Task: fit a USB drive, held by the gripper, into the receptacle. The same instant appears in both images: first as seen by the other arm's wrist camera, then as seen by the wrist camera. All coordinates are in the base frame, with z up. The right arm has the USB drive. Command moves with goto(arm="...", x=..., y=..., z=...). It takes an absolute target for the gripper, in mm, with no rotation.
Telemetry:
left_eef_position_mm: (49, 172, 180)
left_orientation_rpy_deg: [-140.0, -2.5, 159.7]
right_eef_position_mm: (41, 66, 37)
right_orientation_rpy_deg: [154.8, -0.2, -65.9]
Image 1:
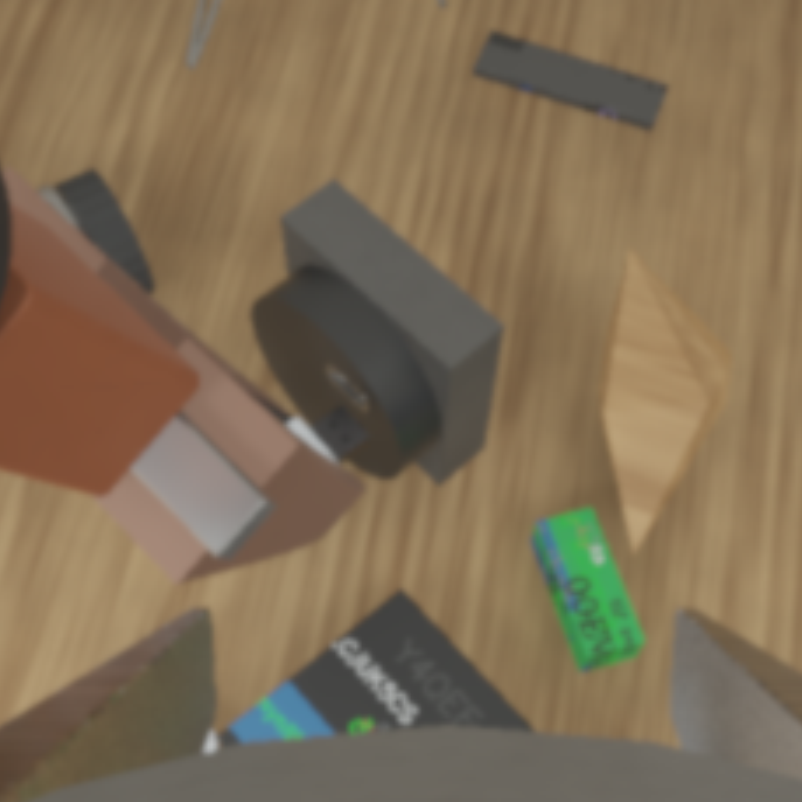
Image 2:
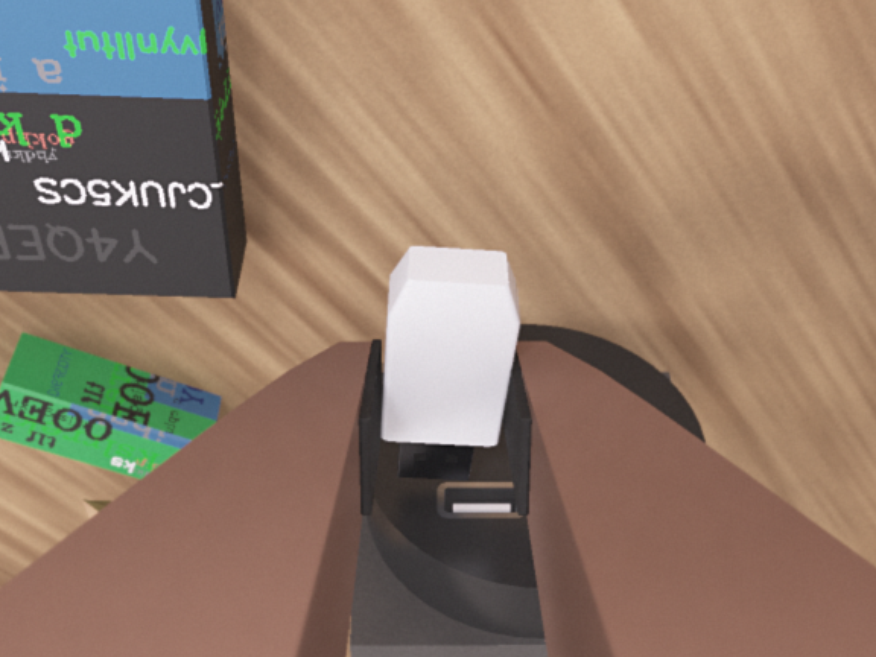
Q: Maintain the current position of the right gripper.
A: goto(arm="right", x=41, y=66, z=37)
